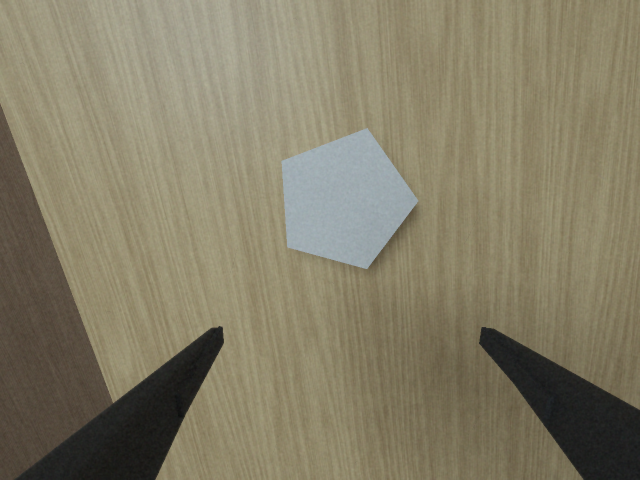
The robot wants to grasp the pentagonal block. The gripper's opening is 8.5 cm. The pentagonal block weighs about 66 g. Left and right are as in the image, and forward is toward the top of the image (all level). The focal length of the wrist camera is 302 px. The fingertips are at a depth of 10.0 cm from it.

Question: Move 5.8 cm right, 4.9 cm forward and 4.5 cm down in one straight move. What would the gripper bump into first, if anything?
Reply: Nothing
